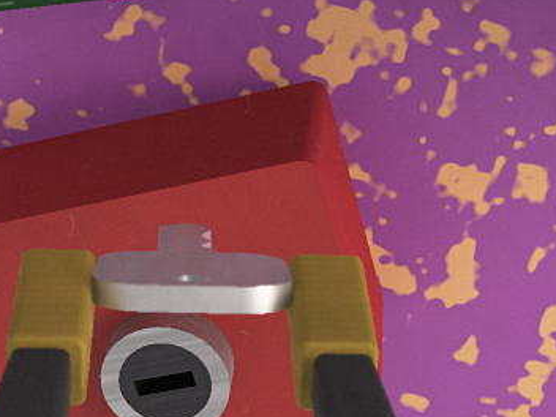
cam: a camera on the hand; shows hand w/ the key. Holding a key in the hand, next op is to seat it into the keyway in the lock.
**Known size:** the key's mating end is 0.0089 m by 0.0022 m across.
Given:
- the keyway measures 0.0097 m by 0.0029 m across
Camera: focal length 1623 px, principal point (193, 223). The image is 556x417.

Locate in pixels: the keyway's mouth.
(165, 383)
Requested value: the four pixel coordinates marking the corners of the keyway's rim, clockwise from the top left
(133, 381), (191, 370), (196, 385), (138, 396)
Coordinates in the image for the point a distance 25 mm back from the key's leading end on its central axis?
(190, 259)
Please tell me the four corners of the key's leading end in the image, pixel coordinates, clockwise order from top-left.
(180, 223), (198, 223), (197, 238), (179, 237)
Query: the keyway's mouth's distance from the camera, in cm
25.9 cm
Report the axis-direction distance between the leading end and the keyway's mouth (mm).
3.0
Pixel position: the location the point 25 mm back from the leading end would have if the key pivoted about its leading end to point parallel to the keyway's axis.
(166, 316)
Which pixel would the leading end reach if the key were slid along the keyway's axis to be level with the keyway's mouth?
(191, 221)
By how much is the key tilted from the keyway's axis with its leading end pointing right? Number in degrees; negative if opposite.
-3
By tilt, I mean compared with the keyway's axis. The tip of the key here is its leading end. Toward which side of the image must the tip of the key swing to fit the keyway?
Right
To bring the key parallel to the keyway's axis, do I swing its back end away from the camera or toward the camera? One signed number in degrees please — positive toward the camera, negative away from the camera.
-20
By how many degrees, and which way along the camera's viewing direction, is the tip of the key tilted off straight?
20° away from the camera
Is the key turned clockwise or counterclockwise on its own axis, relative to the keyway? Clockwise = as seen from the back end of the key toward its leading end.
Clockwise
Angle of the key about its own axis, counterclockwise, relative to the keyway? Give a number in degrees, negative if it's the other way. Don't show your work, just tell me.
-16
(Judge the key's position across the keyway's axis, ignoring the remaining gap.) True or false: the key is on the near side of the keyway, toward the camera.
True
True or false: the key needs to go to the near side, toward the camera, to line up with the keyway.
False
